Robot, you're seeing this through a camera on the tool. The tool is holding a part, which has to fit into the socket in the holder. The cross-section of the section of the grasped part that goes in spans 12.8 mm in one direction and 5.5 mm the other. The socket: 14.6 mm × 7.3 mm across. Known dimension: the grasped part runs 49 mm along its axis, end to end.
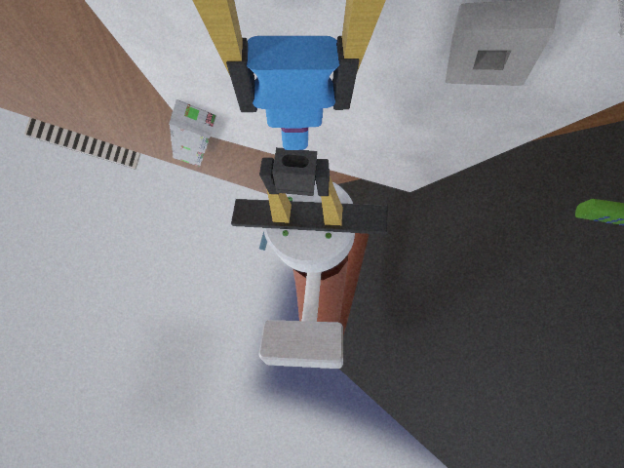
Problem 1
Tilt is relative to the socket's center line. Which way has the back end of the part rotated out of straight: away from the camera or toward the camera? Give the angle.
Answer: Away from the camera, 6°
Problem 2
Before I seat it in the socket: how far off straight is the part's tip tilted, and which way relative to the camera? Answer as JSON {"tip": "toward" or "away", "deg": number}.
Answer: {"tip": "toward", "deg": 6}
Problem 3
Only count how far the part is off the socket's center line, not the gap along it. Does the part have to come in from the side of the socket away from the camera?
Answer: Yes
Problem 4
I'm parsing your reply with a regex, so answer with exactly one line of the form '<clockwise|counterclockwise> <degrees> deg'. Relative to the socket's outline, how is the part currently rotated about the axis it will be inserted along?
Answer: counterclockwise 8 deg
